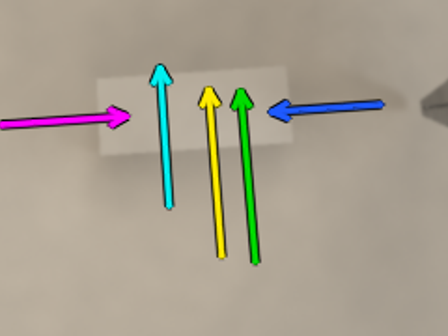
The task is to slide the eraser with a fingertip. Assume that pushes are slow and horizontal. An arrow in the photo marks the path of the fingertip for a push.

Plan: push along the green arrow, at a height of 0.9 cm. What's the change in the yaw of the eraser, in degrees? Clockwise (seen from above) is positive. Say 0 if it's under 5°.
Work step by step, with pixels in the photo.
The push goes from (255, 261) to (240, 91).
In the photo, it goes mostly up.
The center of mass is at (193, 111).
The push's line passes right of the center of mass.
Pushing up, right of the center of mass, turns it counterclockwise.
Answer: -30
